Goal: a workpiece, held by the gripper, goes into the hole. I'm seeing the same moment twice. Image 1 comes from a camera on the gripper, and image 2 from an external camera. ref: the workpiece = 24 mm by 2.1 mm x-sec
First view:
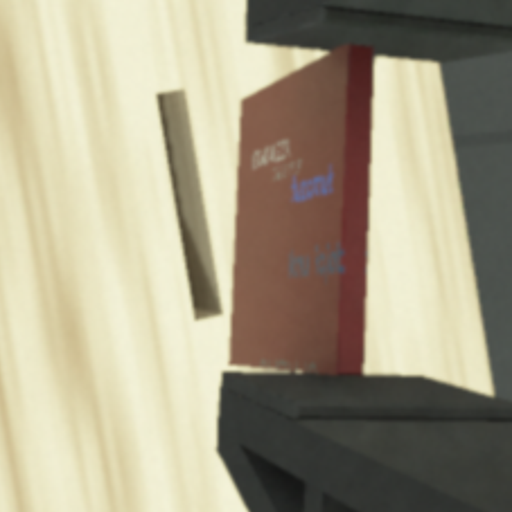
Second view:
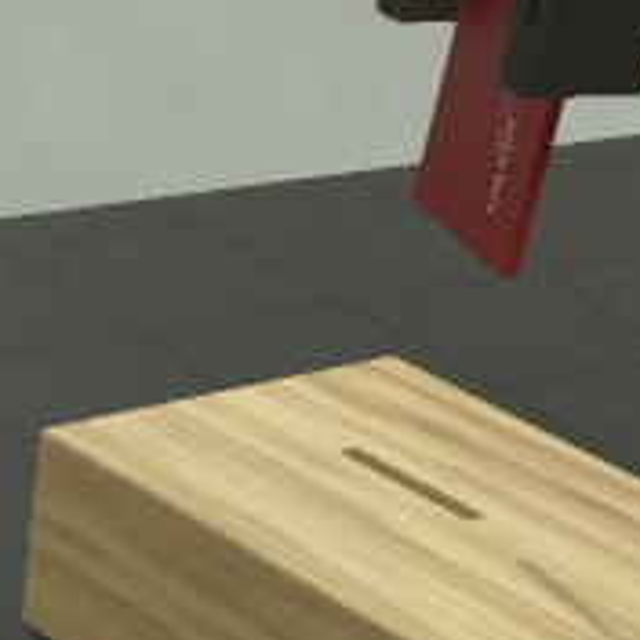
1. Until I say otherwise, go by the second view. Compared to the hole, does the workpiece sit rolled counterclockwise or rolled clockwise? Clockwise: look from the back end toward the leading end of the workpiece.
clockwise
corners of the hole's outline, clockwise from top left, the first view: (155, 92), (184, 88), (223, 315), (194, 321)
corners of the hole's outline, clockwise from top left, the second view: (336, 451), (355, 446), (487, 516), (468, 521)
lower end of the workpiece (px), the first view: (245, 231)
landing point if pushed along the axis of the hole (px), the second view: (425, 474)
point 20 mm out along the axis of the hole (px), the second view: (434, 332)
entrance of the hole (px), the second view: (410, 483)
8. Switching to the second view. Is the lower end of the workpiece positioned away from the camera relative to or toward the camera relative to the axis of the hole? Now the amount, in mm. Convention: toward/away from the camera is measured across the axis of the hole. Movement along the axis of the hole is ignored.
away, 3.7 mm
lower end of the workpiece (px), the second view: (463, 238)
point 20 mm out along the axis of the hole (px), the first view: (245, 206)
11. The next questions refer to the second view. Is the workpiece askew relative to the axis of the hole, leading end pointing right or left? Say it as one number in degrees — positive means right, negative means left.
-5.2
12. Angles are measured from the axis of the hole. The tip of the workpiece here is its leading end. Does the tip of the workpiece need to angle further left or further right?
Further right
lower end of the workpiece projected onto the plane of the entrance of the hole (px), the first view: (158, 224)
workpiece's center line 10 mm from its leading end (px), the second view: (483, 160)
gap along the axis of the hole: 30.9 mm
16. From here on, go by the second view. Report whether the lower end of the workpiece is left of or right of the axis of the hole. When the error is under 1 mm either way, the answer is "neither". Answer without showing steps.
right
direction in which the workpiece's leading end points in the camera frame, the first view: [-0.36, 0.13, 0.93]
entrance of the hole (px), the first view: (189, 204)
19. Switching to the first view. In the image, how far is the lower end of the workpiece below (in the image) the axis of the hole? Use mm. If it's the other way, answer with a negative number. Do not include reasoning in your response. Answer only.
2.3
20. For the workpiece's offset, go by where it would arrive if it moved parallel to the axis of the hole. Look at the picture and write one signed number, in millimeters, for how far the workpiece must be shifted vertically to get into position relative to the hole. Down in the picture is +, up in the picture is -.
-2.3 mm
